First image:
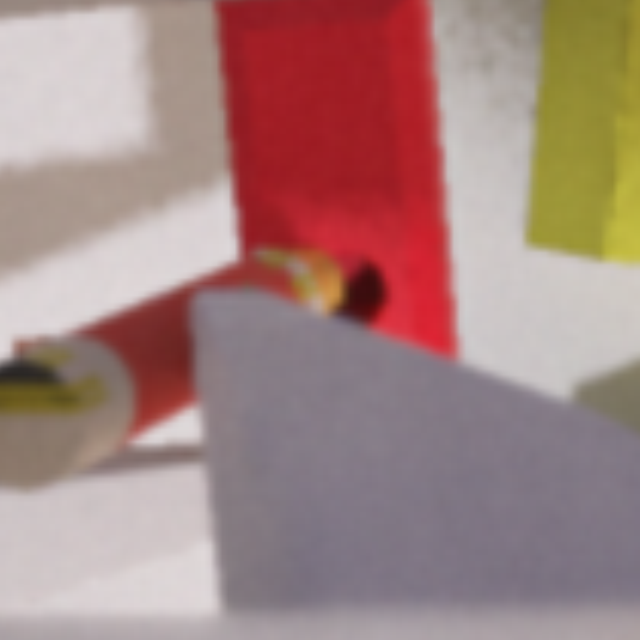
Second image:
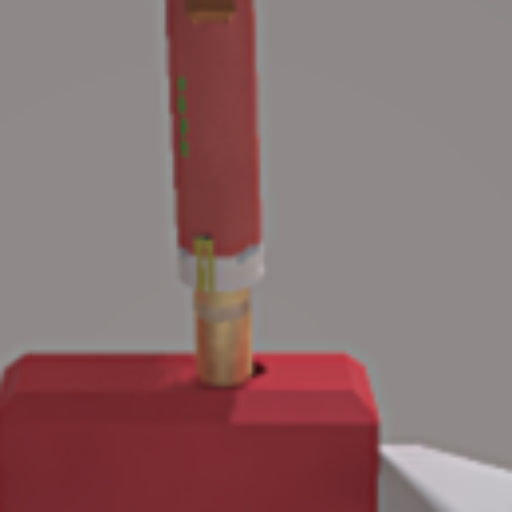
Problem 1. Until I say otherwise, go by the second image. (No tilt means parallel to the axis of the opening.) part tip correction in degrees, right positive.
-2

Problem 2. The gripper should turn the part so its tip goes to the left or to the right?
So the tip goes to the left.

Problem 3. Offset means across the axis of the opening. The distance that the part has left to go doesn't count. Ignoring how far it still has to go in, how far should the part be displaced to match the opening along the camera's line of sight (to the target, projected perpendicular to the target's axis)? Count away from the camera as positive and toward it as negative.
+2.8 mm

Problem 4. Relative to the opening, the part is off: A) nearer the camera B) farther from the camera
A

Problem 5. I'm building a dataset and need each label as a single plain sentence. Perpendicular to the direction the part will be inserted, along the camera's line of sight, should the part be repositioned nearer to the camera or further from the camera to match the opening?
It should be repositioned further from the camera.

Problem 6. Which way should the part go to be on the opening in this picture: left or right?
right

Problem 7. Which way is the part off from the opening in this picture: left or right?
left

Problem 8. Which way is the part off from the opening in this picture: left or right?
left

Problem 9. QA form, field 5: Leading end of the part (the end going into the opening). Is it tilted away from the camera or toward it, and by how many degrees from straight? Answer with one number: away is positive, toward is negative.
9°

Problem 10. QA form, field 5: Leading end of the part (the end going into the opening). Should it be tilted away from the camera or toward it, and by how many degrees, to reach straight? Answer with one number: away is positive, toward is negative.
-9°
